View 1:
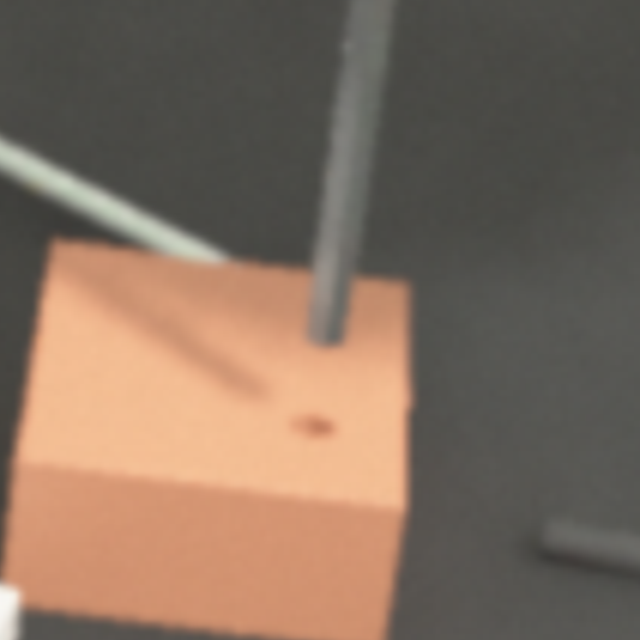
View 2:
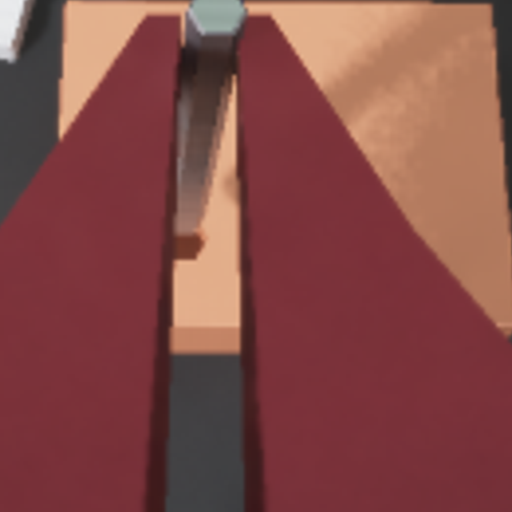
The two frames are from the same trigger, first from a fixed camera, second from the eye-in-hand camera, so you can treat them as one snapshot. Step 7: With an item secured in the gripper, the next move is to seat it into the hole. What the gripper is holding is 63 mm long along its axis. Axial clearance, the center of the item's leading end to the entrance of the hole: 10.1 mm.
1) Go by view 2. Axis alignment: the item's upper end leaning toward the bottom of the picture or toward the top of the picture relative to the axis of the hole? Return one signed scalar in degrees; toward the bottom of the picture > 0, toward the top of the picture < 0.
0
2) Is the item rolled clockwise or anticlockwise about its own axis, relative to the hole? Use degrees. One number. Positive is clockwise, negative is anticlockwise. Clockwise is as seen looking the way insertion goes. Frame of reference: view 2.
0
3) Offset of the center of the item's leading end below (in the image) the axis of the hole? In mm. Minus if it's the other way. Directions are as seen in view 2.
0
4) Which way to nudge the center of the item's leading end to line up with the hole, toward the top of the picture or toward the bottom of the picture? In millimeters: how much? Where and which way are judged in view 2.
0 mm
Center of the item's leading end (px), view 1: (324, 342)
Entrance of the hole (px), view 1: (311, 426)
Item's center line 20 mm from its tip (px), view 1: (349, 166)
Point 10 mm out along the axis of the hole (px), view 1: (324, 343)
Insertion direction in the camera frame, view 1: [-0.09, 0.83, 0.54]
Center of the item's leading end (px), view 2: (183, 216)
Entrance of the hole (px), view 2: (184, 238)
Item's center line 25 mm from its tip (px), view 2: (194, 152)
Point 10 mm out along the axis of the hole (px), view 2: (183, 217)
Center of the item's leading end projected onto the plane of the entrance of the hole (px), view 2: (184, 238)
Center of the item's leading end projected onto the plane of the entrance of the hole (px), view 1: (311, 426)
